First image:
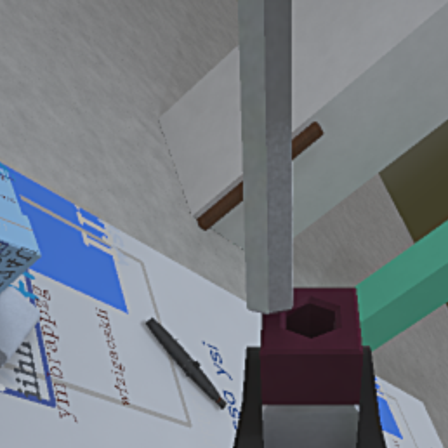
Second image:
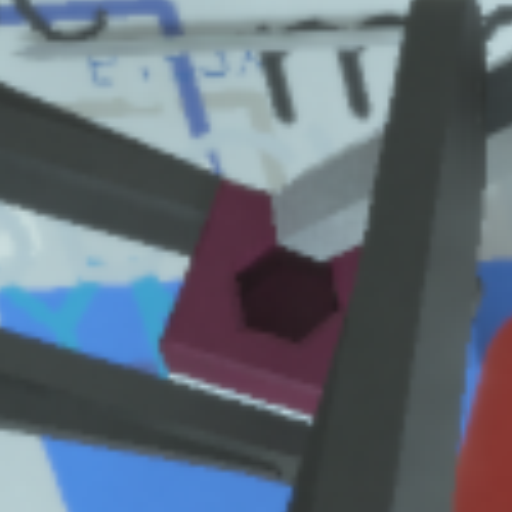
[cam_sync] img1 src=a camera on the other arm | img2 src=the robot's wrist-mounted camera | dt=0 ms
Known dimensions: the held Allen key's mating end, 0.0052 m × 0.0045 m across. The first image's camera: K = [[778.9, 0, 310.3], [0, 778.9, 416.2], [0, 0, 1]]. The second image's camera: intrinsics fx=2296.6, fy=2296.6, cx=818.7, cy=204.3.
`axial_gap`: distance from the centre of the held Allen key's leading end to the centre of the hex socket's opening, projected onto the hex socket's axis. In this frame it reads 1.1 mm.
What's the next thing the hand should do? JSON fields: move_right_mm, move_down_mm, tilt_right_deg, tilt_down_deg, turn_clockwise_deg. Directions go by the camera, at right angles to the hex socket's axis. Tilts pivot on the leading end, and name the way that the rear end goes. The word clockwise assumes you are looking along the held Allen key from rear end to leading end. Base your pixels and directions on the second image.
{"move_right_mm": -1.1, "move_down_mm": 4.0, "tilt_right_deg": -18, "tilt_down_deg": -5, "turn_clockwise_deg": -1}
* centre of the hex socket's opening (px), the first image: [310, 316]
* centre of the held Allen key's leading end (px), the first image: [269, 307]
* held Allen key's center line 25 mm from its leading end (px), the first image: [265, 32]
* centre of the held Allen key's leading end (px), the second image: [312, 215]
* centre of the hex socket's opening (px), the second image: [287, 289]
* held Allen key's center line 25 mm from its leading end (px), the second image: [473, 132]
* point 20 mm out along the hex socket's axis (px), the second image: [274, 187]
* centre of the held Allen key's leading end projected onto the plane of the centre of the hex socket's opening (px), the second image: [313, 221]
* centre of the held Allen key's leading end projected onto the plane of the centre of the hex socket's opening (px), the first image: [270, 316]
